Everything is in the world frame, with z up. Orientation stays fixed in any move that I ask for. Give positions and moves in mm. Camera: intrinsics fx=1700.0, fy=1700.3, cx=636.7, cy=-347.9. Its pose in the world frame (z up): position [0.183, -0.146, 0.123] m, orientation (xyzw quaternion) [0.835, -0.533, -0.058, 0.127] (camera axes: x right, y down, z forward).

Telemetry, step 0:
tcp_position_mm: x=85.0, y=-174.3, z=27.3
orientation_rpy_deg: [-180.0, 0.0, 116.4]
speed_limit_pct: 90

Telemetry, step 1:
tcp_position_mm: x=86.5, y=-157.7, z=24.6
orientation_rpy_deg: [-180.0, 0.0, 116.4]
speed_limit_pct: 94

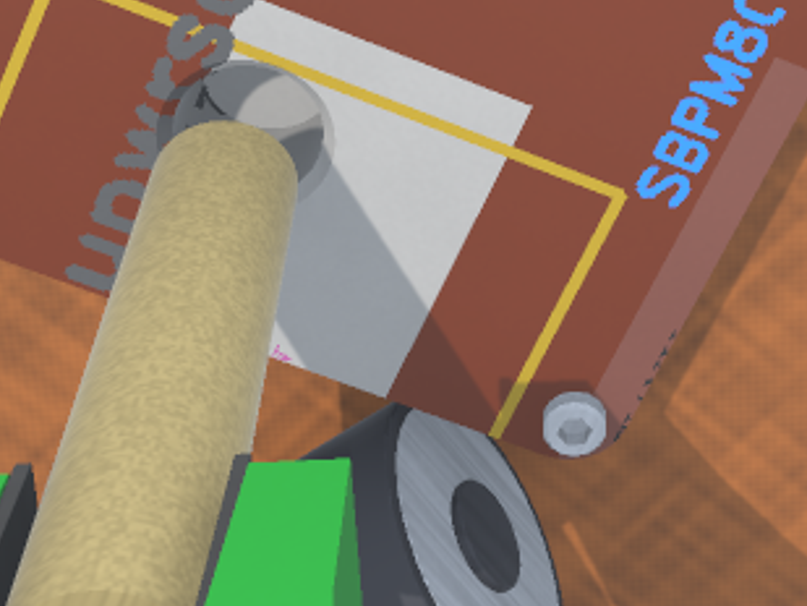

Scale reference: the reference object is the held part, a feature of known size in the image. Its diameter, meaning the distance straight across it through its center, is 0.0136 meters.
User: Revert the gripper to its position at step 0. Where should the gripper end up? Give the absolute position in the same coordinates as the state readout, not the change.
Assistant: x=85.0, y=-174.3, z=27.3

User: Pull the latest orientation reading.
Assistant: [-180.0, 0.0, 116.4]

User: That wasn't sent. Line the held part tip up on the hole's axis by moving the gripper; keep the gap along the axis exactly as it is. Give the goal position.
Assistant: x=86.3, y=-158.2, z=24.6
